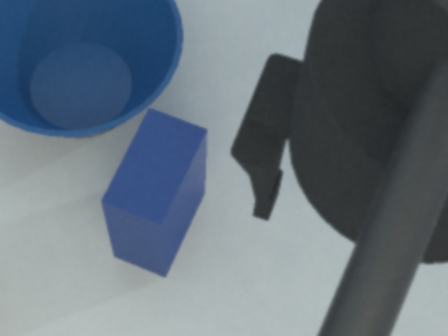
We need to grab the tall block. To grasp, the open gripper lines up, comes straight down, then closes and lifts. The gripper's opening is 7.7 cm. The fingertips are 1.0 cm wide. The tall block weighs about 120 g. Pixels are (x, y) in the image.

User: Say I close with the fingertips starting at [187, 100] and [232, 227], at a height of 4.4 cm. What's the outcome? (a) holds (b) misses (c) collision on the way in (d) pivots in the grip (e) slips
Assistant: e
